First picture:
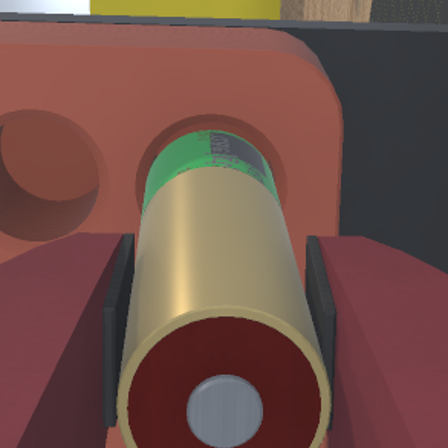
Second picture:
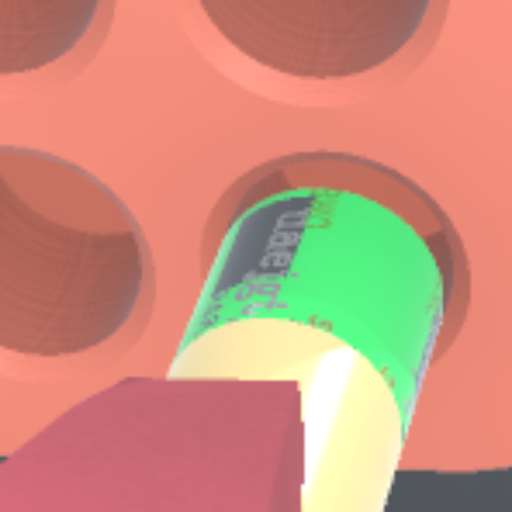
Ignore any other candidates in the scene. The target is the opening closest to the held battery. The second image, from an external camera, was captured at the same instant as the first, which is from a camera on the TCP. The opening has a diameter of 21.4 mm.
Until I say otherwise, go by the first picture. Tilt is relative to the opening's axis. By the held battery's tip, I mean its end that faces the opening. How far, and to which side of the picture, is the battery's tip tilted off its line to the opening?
2.0° to the left
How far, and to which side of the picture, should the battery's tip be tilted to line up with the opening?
2.0° to the right
